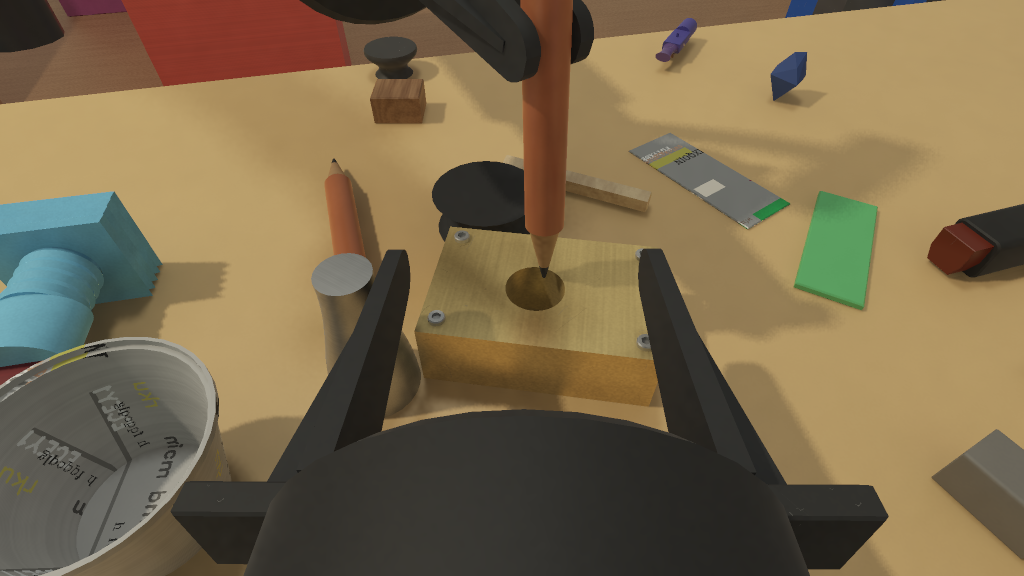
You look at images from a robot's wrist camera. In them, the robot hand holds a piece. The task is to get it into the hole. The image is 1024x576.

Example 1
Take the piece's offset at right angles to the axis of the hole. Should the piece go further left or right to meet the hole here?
left
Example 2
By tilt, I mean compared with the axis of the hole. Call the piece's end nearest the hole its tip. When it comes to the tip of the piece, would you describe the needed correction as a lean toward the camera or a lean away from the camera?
Away
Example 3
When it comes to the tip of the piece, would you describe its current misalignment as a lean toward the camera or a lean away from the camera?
Toward
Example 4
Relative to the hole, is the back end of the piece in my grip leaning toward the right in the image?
No
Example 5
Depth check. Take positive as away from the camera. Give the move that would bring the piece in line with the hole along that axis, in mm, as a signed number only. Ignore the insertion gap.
-5.1
